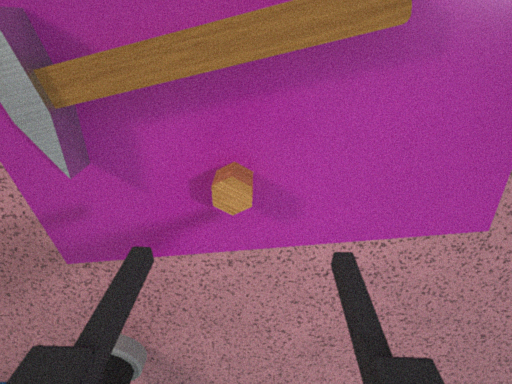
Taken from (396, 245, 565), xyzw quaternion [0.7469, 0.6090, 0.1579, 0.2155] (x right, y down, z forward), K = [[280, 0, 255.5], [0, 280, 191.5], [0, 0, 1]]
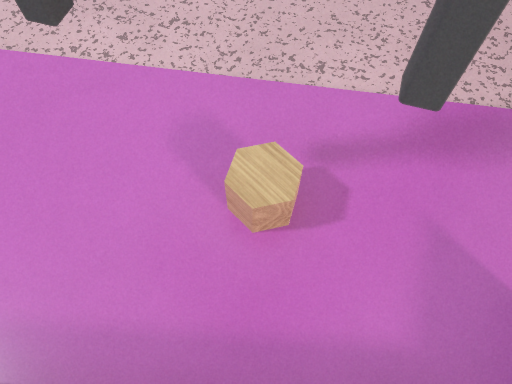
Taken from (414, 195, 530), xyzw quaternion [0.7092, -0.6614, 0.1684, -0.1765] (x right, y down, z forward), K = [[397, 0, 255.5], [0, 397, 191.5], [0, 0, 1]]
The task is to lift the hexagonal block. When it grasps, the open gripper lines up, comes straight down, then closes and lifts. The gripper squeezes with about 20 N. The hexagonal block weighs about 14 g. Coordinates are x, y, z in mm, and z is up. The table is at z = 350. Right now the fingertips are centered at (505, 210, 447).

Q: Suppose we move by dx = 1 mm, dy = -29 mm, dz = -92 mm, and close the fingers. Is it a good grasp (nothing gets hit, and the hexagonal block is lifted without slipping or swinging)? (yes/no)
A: yes

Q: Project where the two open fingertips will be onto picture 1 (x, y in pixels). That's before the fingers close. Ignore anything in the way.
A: (159, 184) and (276, 186)

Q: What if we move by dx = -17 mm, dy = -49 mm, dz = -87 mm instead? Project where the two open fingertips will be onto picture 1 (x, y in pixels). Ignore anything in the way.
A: (127, 173) and (249, 175)

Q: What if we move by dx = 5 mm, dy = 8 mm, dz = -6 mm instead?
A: (173, 250) and (344, 255)
